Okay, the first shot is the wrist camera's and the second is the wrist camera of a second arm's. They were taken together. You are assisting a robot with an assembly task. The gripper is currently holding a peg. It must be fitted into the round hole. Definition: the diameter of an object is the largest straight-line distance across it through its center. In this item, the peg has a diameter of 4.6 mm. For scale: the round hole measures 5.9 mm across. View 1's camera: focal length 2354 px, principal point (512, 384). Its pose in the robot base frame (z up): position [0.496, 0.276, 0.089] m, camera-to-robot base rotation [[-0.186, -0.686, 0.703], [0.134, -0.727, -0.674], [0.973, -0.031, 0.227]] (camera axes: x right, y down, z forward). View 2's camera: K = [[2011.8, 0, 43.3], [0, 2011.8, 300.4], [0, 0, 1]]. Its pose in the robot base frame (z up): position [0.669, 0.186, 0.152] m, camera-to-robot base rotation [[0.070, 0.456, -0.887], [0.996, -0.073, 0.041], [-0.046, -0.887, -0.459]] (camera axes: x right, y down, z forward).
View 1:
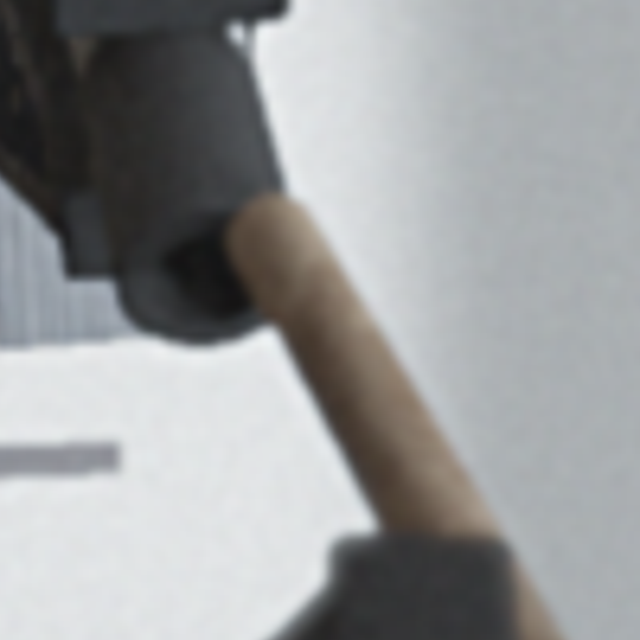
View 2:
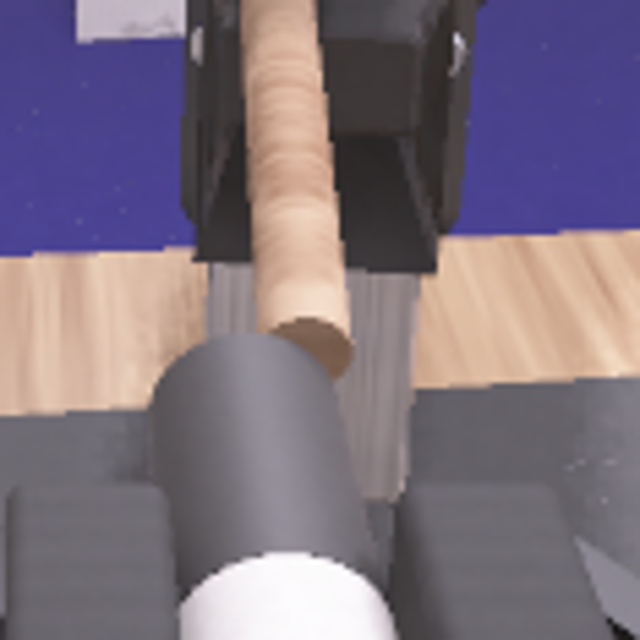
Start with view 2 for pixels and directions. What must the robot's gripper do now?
Tilt the peg's back end 5° to the left and 8° further from the camera, pivoting on its leading end. Shift the peg 3.5 mm to the left and 2.3 mm further from the camera. Then guide it straight in.
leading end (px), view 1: (272, 234)
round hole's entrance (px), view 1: (210, 281)
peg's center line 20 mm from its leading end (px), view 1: (411, 482)
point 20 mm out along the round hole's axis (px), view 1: (271, 561)
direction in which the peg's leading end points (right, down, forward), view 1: [-0.37, -0.57, 0.73]
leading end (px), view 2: (305, 354)
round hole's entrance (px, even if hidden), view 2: (242, 411)
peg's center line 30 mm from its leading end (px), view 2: (279, 43)
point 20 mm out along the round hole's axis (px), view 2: (212, 227)
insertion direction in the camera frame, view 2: [0.00, 0.49, -0.87]
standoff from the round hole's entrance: 0.5 mm
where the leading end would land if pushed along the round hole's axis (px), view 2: (306, 359)
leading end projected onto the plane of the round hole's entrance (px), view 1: (271, 228)
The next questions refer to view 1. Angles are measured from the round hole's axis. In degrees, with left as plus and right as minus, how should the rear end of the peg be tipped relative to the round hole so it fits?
+9°
